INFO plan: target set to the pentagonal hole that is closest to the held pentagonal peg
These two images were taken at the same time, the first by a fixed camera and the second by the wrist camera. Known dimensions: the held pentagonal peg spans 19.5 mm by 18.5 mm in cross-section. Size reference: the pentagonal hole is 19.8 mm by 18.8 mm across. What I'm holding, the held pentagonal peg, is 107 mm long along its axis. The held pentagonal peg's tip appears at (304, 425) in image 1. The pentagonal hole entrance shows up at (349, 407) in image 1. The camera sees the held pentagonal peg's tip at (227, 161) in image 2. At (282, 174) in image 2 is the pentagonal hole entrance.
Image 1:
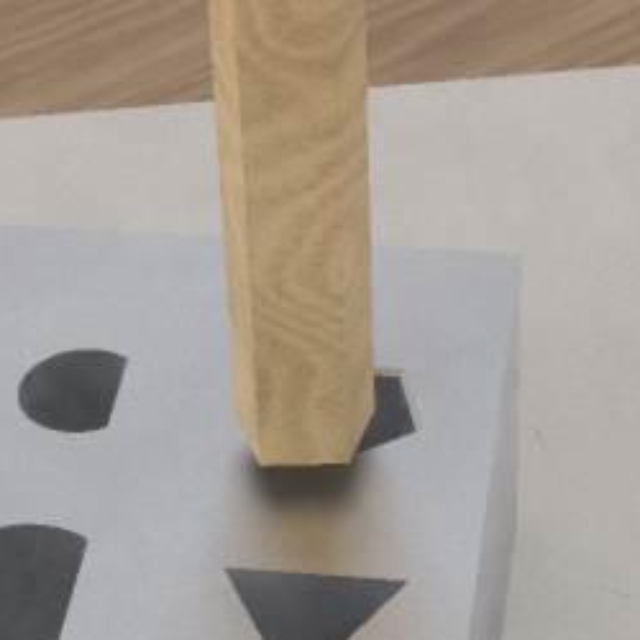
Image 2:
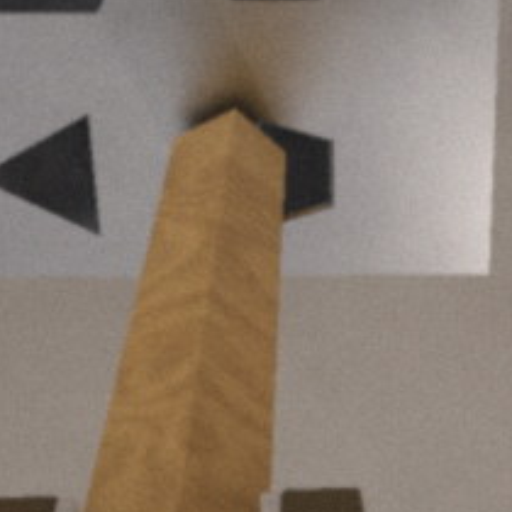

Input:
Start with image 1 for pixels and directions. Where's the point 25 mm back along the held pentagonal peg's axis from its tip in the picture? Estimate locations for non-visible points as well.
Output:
(298, 279)

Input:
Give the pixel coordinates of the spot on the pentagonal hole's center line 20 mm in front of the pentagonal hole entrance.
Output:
(345, 296)

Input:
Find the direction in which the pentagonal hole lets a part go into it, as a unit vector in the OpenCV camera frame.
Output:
[0.04, 0.77, 0.64]

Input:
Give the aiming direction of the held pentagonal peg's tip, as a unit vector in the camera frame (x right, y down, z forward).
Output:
[0.04, 0.79, 0.61]

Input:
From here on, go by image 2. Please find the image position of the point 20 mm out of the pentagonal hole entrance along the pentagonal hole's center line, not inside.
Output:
(275, 232)

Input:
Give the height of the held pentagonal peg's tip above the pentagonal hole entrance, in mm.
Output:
4.1

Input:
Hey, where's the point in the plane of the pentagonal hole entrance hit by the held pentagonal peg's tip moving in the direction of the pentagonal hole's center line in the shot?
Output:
(230, 150)

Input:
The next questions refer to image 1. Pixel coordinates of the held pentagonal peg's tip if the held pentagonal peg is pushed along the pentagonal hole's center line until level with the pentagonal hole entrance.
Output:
(305, 448)

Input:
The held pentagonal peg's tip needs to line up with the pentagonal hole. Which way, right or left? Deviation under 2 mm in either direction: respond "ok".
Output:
right

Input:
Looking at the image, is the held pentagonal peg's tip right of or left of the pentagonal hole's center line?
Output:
left

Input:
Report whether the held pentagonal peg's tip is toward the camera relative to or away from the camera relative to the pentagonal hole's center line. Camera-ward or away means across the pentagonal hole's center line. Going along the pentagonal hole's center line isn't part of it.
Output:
toward

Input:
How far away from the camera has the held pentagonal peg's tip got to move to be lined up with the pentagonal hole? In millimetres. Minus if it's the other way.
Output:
8.2

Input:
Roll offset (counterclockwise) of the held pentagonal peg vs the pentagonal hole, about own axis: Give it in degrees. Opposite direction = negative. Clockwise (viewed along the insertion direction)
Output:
-27.7

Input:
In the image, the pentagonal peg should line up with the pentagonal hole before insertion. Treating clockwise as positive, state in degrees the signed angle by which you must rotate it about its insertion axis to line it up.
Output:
-27.7°

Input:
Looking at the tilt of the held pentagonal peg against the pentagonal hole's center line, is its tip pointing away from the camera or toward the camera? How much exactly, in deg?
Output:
1.9° toward

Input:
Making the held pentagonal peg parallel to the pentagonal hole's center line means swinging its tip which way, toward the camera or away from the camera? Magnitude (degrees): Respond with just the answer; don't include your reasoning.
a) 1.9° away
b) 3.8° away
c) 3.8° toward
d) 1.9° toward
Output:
a
